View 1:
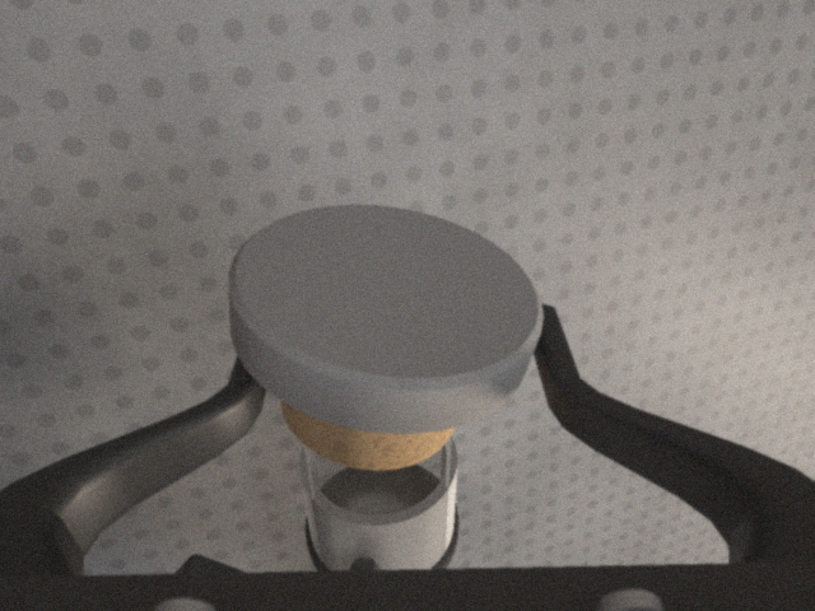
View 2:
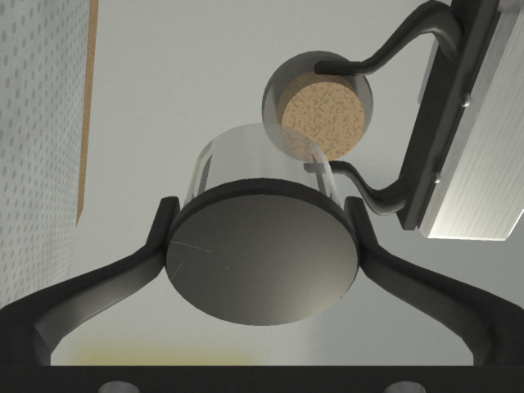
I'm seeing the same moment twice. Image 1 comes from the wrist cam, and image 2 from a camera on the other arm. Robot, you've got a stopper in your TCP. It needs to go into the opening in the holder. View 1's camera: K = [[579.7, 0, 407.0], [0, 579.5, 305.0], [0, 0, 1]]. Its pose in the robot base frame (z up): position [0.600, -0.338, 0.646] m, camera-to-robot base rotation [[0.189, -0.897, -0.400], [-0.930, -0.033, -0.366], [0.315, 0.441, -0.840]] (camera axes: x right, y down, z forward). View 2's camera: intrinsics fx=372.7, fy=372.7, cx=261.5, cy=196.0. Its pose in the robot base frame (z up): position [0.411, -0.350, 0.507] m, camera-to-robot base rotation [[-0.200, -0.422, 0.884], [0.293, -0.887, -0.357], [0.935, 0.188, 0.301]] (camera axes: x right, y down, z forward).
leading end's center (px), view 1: (370, 397)
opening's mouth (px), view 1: (378, 455)
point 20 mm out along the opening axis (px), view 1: (375, 398)
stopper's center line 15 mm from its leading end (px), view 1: (381, 331)
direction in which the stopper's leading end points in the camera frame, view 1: [-0.15, 0.80, 0.58]
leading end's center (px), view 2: (323, 124)
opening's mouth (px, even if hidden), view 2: (262, 186)
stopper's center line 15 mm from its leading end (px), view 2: (317, 113)
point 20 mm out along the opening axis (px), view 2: (262, 151)
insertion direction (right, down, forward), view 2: [0.00, 0.60, -0.80]
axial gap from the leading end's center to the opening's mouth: 43.2 mm
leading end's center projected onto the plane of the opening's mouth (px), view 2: (342, 191)
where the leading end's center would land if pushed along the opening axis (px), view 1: (379, 539)
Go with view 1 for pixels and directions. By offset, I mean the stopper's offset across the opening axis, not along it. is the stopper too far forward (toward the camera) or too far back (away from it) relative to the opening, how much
too far forward, 23.2 mm
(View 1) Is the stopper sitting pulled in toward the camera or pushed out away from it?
Pulled in toward the camera, 23.2 mm.
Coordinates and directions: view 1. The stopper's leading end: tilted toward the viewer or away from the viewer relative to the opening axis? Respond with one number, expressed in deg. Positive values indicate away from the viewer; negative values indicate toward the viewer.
1
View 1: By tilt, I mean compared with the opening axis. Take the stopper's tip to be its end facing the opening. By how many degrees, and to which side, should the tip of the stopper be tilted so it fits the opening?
9° to the right
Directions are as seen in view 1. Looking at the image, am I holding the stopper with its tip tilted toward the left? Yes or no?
Yes
